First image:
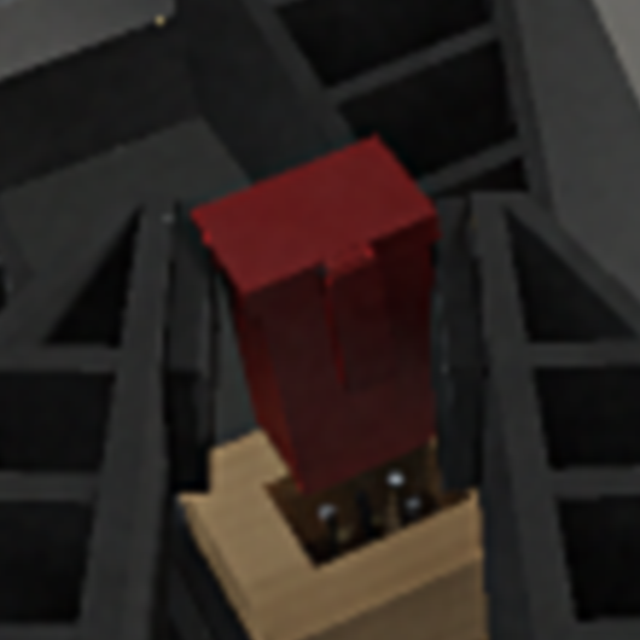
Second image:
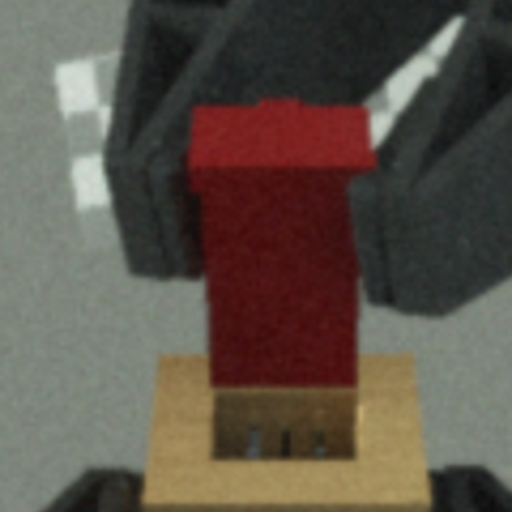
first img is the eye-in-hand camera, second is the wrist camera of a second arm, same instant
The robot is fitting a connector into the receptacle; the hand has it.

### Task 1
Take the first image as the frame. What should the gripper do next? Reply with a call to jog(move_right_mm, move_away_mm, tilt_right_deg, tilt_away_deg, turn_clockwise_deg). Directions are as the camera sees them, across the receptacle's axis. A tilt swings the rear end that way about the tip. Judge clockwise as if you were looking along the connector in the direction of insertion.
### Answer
jog(-0.2, 0.0, 0, 0, 0)
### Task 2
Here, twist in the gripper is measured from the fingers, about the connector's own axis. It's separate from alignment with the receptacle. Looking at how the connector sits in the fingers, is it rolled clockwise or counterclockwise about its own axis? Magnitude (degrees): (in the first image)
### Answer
counterclockwise, 24°
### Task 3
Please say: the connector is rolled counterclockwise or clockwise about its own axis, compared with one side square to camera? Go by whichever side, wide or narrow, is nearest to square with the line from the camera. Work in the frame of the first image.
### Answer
counterclockwise
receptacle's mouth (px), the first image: (366, 492)
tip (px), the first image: (356, 428)
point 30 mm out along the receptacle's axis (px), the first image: (296, 150)
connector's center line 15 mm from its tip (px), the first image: (321, 260)
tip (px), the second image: (283, 358)
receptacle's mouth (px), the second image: (286, 424)
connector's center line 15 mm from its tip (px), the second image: (282, 184)
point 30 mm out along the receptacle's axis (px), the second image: (284, 70)
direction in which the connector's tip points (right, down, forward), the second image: [0.00, 0.88, 0.47]
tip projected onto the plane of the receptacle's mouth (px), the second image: (283, 424)
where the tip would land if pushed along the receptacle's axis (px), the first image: (369, 491)
